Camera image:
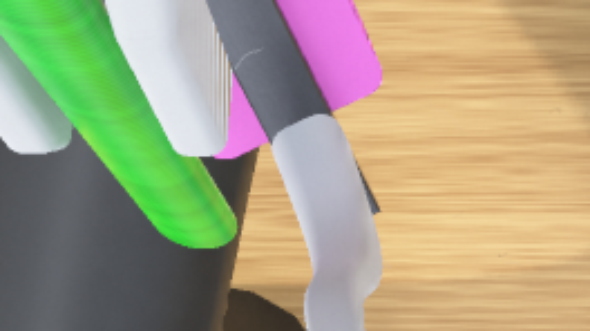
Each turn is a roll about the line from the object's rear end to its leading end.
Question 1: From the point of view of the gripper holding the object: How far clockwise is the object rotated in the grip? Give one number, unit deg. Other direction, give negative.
17

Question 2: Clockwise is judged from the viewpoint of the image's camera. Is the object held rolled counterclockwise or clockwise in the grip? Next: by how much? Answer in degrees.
Clockwise, 17°

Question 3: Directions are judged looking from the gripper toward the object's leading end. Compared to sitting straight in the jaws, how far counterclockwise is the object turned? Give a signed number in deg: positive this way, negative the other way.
-17

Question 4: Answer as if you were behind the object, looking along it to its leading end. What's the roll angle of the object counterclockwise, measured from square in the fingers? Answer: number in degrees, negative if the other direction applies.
-17
